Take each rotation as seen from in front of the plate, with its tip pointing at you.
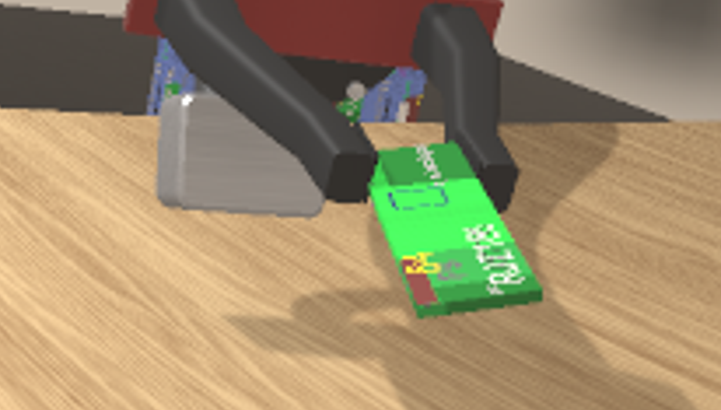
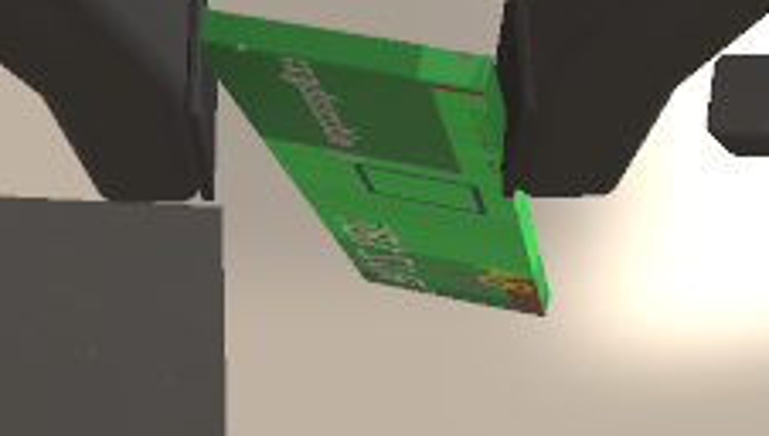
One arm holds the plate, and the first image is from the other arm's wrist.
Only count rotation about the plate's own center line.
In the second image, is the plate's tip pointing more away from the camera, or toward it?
away
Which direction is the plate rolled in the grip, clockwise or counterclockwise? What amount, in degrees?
counterclockwise, 15°
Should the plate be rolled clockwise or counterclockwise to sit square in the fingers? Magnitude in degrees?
clockwise, 15°
